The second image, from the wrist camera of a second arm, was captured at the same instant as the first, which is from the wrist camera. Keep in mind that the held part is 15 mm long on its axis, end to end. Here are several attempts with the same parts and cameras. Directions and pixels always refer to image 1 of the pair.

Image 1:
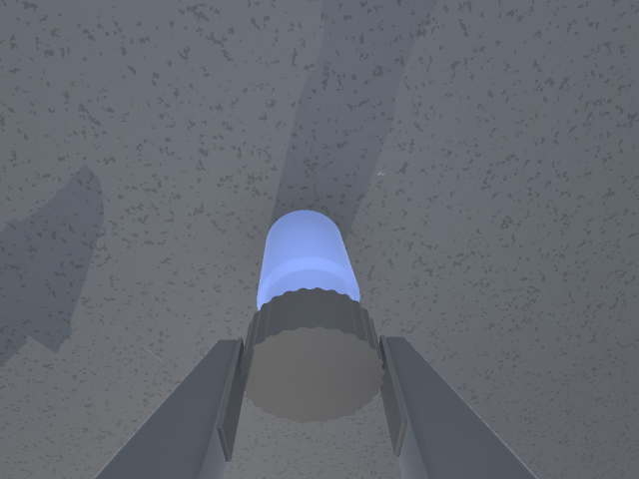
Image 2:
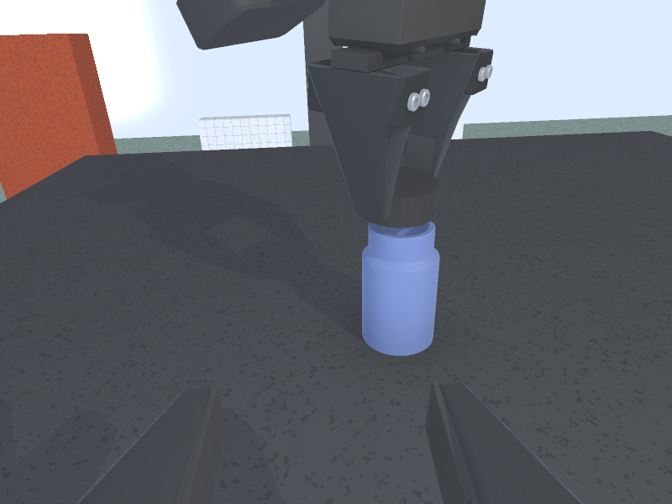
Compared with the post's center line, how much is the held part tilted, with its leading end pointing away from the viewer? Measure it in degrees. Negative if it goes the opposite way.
-5

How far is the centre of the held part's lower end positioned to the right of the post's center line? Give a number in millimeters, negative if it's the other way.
0

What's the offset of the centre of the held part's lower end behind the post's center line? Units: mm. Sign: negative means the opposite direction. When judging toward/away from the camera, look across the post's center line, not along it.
-4
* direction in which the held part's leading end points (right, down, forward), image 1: [-0.03, -0.50, 0.86]

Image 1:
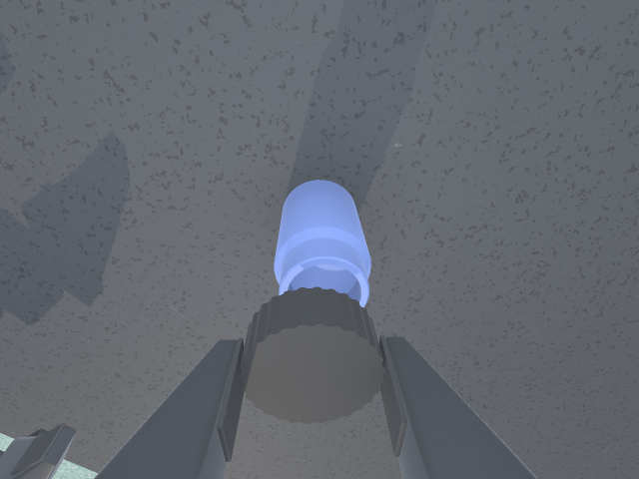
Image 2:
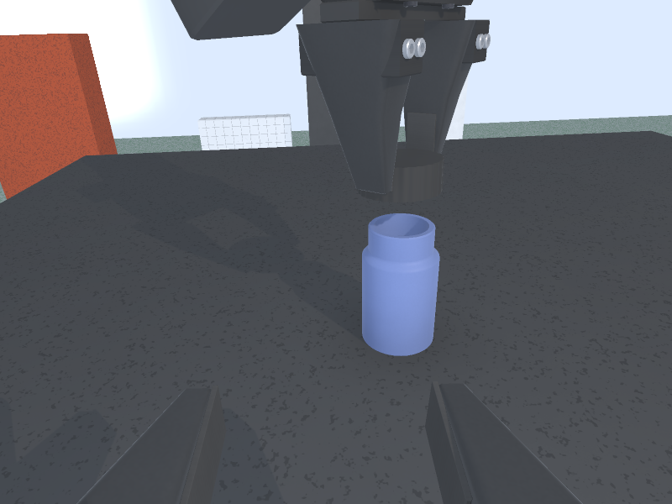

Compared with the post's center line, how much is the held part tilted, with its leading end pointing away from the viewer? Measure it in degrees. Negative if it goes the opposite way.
2

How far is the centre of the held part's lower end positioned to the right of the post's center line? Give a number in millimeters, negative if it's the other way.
-5

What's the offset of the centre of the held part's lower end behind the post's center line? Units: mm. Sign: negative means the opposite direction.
0
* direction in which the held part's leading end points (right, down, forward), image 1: [-0.05, -0.48, 0.88]

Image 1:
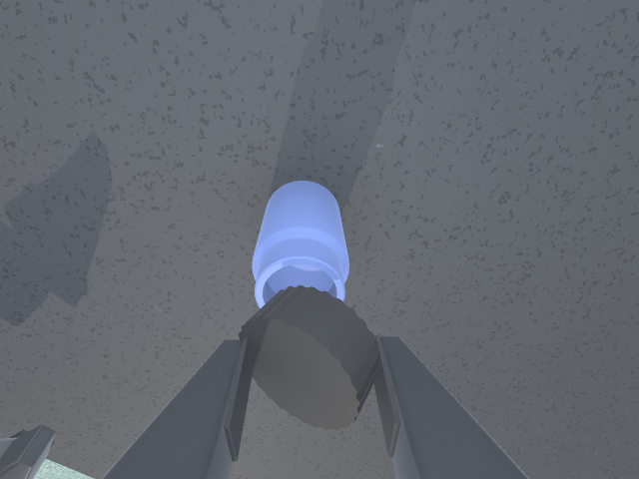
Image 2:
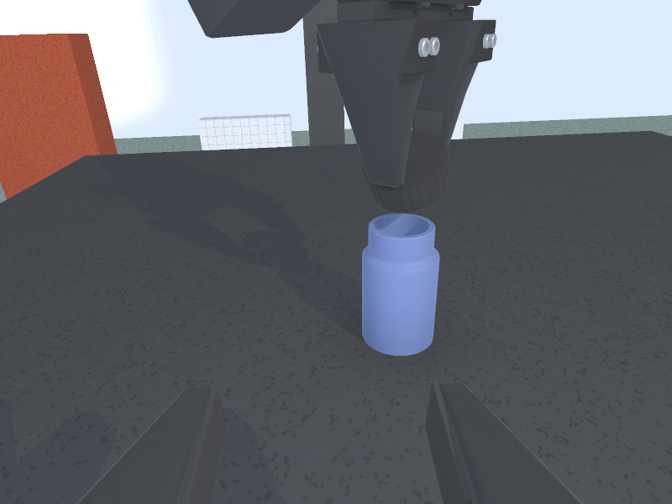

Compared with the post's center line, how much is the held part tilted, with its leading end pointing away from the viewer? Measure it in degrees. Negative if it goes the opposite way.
-1

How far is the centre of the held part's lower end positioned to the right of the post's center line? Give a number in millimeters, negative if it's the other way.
7

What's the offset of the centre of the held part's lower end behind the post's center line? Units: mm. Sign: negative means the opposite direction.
0
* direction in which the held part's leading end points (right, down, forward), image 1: [0.50, -0.44, 0.75]

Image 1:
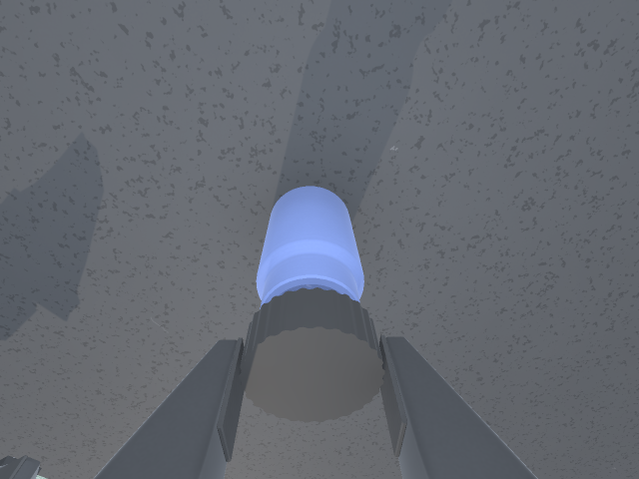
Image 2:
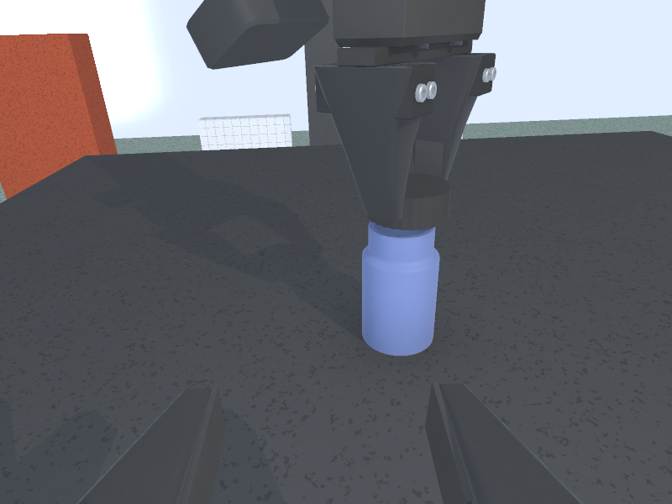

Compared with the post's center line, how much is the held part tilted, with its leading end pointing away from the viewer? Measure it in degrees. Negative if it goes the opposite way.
0

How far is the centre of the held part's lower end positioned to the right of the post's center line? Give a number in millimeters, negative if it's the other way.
0

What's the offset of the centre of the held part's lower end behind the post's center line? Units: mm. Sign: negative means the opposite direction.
3
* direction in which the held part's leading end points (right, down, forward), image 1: [-0.03, -0.50, 0.86]
